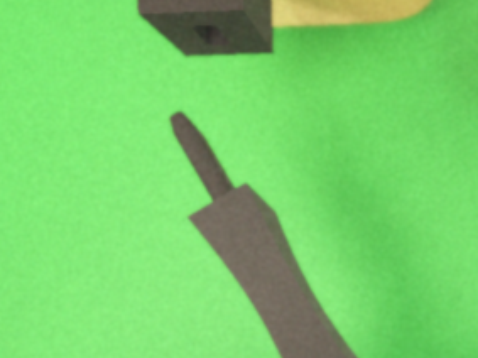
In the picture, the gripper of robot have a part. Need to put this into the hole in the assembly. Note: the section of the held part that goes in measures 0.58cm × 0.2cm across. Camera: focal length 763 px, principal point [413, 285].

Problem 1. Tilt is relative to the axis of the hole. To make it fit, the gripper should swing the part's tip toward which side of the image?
Right

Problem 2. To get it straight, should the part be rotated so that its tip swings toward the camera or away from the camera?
Toward the camera

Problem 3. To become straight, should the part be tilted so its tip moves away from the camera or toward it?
It should be tilted so its tip moves toward the camera.

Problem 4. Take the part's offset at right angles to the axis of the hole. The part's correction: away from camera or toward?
Toward the camera.

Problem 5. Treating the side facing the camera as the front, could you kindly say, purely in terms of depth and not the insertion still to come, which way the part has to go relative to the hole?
Toward the front

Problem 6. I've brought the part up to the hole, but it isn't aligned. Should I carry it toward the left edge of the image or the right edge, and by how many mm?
The right edge, 3 mm
